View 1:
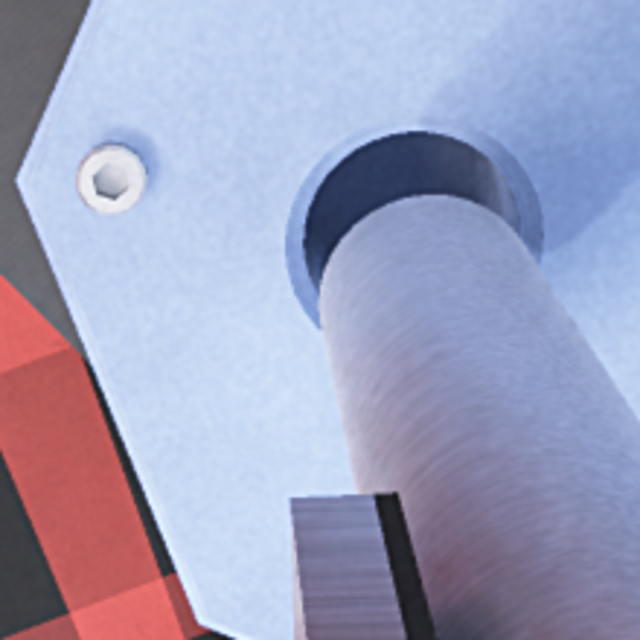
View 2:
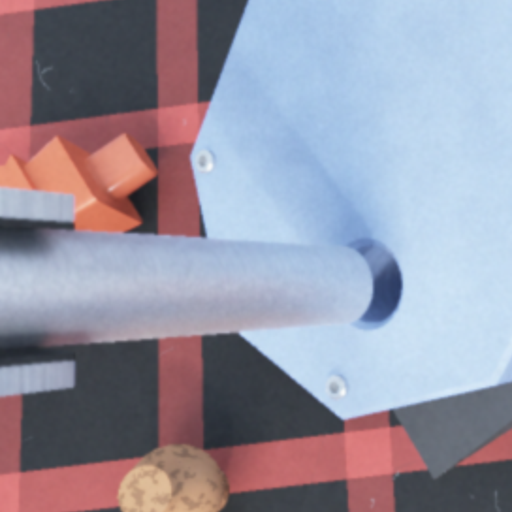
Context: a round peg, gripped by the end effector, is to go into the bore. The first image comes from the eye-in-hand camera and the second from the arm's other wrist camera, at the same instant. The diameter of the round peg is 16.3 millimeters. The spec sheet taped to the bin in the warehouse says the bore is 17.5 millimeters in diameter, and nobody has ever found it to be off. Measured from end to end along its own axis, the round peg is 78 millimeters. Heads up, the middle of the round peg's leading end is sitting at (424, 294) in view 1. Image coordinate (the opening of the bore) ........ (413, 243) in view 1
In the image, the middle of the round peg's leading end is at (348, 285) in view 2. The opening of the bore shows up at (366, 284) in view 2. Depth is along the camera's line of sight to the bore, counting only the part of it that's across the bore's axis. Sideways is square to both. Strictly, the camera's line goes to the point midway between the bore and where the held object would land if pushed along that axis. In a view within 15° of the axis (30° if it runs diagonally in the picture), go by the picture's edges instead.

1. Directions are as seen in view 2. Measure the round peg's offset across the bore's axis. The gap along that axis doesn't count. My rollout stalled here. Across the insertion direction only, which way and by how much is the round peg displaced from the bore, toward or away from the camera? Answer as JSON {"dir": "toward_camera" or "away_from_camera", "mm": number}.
{"dir": "toward_camera", "mm": 1.9}
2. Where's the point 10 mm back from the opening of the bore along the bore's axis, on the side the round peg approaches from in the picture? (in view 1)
(428, 277)
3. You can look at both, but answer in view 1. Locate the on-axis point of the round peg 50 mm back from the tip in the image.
(536, 567)
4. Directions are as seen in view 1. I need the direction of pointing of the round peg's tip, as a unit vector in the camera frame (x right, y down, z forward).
[0.05, -0.37, 0.93]
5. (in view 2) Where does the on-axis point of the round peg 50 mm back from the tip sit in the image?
(117, 286)
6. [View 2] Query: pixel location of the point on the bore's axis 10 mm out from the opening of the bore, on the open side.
(334, 284)
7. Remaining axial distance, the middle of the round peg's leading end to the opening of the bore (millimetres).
7.9 mm
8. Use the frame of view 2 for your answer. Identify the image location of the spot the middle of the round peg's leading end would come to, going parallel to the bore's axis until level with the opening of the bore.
(373, 285)
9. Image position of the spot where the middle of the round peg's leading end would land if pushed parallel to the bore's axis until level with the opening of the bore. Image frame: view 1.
(413, 266)
